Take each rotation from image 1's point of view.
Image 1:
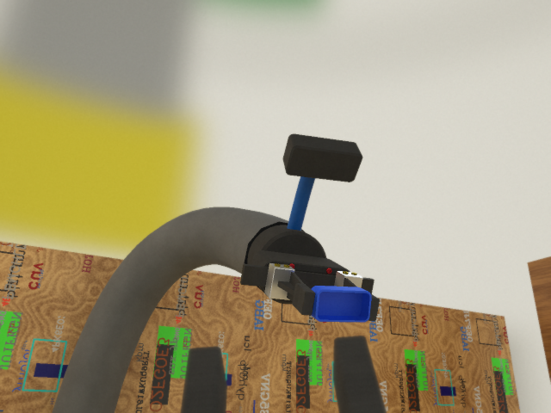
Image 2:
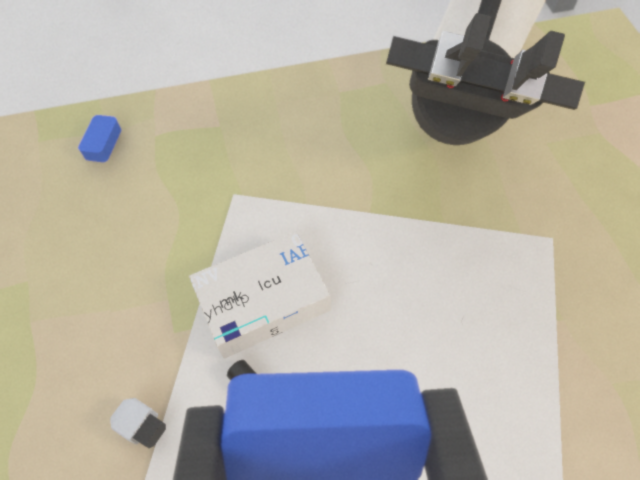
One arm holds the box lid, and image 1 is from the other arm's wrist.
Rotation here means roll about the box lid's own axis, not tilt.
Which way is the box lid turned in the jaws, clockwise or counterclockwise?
counterclockwise
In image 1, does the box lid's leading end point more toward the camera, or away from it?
toward
